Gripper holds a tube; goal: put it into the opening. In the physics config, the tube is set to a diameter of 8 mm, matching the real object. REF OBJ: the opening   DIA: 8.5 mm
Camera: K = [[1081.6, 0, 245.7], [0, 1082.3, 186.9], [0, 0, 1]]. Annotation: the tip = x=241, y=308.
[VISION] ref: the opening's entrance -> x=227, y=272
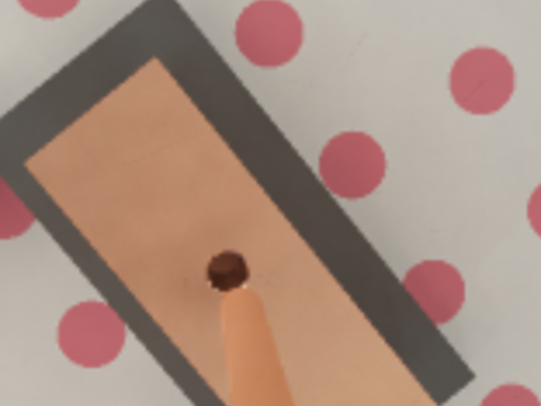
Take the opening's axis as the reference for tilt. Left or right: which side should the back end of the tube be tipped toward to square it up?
Right
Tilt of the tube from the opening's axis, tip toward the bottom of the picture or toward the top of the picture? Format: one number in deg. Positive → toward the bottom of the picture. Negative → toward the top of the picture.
0
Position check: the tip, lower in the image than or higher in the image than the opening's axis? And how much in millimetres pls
Lower, 3.3 mm
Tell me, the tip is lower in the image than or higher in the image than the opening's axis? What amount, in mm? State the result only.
Lower, 3.3 mm
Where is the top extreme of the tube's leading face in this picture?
x=241, y=287
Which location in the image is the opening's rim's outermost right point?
x=248, y=272
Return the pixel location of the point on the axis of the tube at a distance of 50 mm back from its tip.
x=257, y=381
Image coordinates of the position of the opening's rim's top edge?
x=227, y=251
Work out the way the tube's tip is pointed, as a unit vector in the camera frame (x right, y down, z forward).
[-0.05, -0.09, 0.99]
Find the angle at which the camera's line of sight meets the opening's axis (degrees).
11 degrees
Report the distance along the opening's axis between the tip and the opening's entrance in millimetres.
Unclear when looking along the axis: roughly 10 to 33 mm. A side view would help.
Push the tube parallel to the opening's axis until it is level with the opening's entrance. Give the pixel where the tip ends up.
x=234, y=288
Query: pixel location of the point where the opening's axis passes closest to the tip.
x=234, y=291
